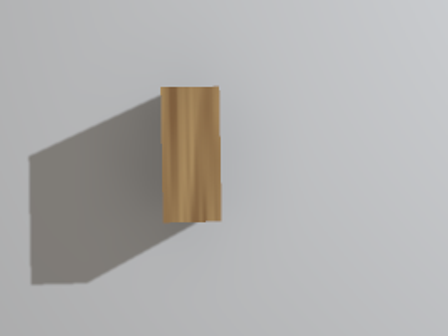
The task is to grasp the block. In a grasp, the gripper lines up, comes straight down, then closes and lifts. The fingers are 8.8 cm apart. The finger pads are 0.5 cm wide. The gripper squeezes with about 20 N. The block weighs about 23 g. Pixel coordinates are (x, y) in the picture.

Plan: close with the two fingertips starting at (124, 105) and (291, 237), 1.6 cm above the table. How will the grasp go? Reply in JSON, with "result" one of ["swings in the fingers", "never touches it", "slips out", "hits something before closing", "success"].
{"result": "success"}
